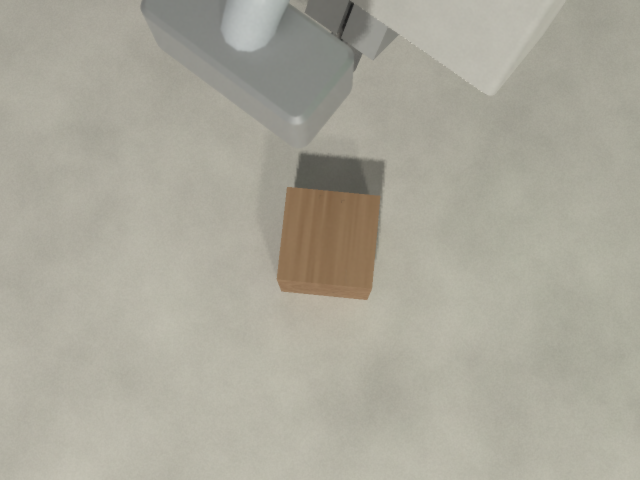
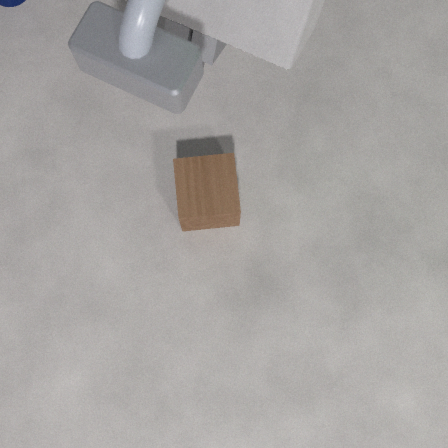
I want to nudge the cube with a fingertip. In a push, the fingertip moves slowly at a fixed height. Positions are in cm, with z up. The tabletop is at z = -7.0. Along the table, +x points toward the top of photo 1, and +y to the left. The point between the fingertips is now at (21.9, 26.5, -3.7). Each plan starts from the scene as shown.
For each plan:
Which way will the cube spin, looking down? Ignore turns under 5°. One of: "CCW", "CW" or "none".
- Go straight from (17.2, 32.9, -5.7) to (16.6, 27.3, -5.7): CW
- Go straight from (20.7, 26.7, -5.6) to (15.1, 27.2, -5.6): CCW
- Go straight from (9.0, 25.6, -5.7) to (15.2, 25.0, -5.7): CCW
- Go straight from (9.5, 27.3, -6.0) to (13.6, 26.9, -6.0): none
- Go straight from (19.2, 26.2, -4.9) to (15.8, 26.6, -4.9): none
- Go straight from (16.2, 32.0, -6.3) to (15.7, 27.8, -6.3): CW
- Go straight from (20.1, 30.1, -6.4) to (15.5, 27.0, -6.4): CCW
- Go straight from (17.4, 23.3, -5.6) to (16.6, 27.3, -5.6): CCW
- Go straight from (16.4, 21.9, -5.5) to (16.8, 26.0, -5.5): CCW
